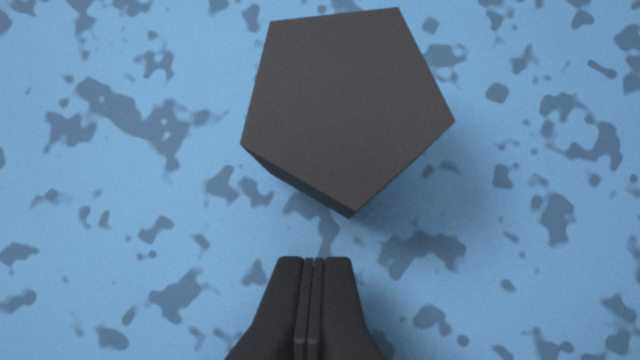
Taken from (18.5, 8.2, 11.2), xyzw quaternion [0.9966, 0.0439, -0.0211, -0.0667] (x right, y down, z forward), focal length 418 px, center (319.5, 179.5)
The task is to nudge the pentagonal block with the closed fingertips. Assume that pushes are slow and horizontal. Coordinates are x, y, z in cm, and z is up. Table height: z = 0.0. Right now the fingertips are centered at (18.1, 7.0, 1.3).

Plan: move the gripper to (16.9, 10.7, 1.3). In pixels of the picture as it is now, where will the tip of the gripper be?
(278, 128)

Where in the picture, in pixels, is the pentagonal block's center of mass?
(341, 124)

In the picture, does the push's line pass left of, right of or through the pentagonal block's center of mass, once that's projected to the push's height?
Left of it

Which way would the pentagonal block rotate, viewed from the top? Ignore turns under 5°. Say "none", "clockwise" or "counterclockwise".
clockwise
